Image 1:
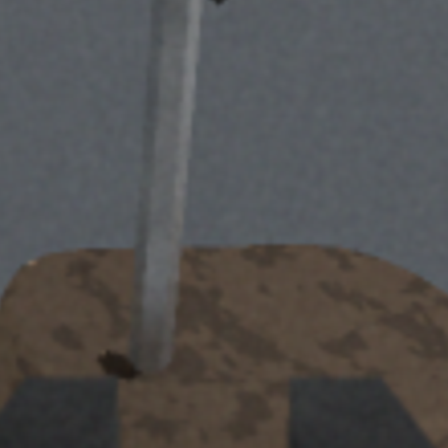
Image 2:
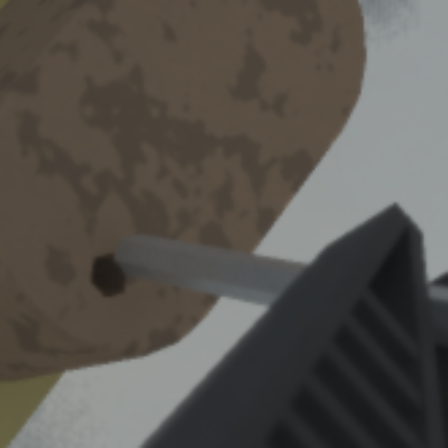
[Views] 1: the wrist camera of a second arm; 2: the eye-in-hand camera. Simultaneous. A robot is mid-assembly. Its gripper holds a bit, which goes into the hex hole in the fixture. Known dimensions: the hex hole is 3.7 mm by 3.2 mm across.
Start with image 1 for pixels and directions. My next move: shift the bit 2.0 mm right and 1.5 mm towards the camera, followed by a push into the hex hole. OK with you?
No. That move goes the wrong way. Swing the bit's back end 13 degrees right and 13 degrees away from the camera, pivoting on its leading end. Shift the bit 2.0 mm left and 1.5 mm towards the camera. Then slide it straight in.
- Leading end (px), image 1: (149, 360)
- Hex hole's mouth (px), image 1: (118, 365)
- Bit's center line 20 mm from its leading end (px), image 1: (165, 156)
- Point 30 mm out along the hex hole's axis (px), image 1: (258, 31)
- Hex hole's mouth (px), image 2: (109, 275)
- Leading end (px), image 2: (132, 254)
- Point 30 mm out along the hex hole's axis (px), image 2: (375, 211)
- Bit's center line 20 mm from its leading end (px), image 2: (248, 277)
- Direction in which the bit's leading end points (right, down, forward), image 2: [-0.51, -0.11, 0.86]
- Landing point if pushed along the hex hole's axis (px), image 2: (128, 255)
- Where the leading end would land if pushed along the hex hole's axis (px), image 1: (147, 366)
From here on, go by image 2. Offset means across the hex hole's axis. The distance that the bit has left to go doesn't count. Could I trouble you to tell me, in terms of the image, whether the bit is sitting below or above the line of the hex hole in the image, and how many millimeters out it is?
Above, 1.1 mm
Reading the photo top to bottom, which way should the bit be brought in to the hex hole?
Toward the bottom
